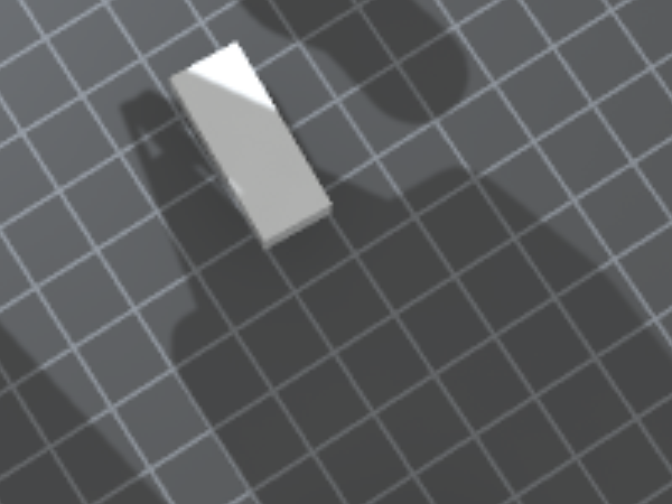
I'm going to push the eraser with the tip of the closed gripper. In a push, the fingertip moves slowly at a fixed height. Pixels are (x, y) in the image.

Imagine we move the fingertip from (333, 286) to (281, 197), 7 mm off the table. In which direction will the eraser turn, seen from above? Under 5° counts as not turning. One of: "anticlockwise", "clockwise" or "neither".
neither

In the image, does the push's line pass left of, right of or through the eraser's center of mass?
Through it

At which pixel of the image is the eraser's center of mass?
(250, 145)

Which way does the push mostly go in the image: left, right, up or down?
up
